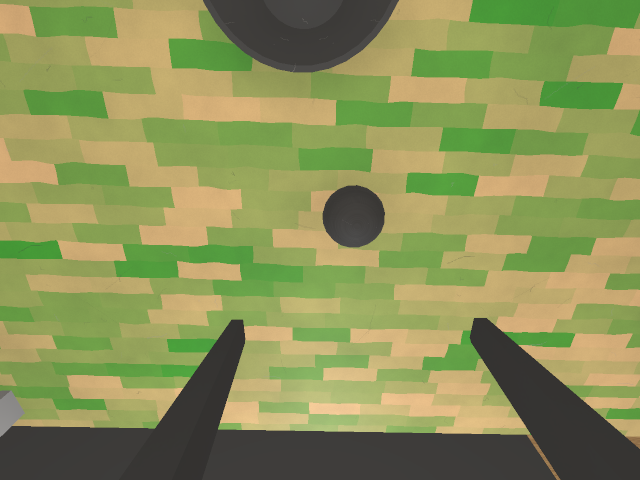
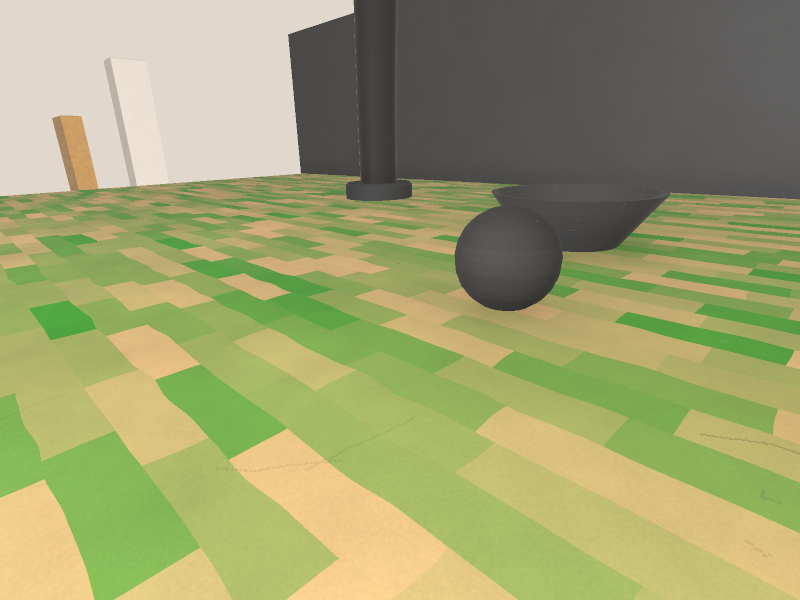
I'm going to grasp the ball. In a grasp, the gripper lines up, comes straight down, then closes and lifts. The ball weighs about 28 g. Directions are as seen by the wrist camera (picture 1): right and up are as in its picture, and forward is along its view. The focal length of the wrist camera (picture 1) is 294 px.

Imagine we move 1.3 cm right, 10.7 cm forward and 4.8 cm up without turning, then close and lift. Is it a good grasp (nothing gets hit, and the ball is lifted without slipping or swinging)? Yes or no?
Yes

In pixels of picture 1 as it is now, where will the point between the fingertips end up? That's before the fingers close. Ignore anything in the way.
(357, 215)

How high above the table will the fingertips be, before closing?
2.7 cm
